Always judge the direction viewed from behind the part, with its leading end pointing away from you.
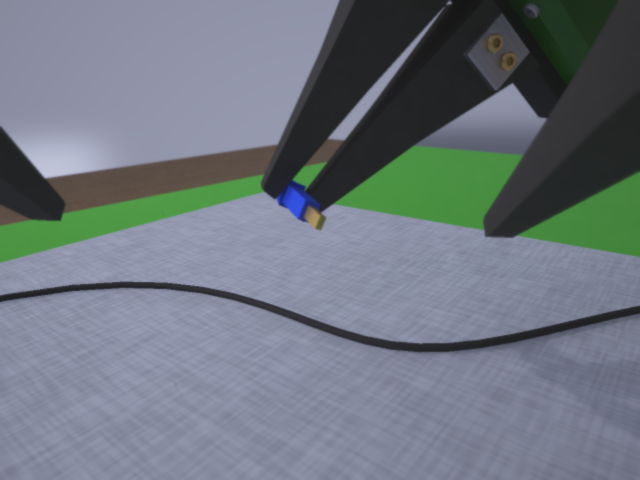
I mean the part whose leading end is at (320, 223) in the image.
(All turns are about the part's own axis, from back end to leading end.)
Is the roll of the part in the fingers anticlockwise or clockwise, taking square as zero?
Clockwise
